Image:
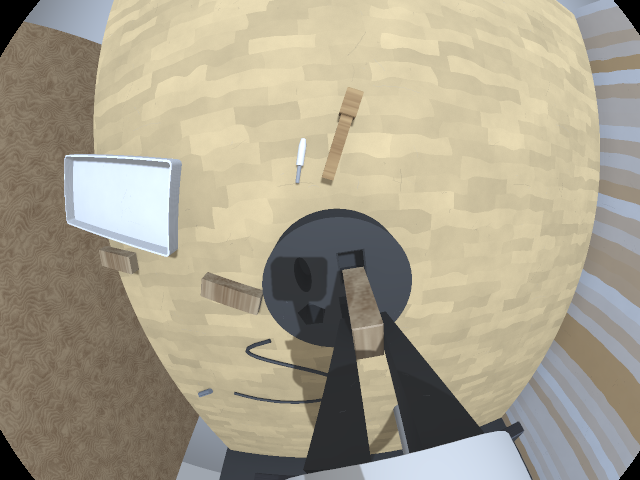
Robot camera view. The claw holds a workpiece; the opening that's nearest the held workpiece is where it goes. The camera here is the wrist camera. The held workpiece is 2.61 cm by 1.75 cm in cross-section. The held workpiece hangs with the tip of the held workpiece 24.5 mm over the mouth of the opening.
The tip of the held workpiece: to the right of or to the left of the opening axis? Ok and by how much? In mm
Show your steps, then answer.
Leading end at (354, 281), opening at (352, 267)
Gap along the axis ≈ 24.5 mm
Pushed straight in, it lands at (351, 269)
Its miss has a component of 1.2 px left
Scale that way ≈ 1.07 px/mm
Offset = 1.2 / 1.07 = 1.1 mm
So: Left, 1.1 mm

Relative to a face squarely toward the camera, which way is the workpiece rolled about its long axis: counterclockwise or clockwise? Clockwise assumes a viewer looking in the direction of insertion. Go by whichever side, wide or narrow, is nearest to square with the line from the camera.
Clockwise

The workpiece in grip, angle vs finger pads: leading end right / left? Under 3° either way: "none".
none

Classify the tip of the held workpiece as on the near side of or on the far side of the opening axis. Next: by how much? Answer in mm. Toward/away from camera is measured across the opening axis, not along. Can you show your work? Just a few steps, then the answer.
Leading end at (354, 281), opening at (352, 267)
Gap along the axis ≈ 24.5 mm
Pushed straight in, it lands at (351, 269)
Its miss has a component of 0.7 px to the far side
Scale that way ≈ 0.95 px/mm
Offset = 0.7 / 0.95 = 0.7 mm
So: Far side, 0.7 mm

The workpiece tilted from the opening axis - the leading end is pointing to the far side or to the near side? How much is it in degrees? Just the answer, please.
0°

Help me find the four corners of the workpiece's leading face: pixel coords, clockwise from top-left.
(343, 270), (362, 267), (365, 292), (346, 295)

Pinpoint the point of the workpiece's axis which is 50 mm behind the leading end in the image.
(363, 317)

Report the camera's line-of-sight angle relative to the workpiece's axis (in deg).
30°

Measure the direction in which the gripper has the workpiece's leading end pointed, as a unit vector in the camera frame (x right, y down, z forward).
[-0.01, -0.33, 0.94]

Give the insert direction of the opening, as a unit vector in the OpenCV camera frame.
[-0.01, -0.33, 0.94]

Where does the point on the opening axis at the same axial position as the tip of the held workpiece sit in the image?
(355, 280)
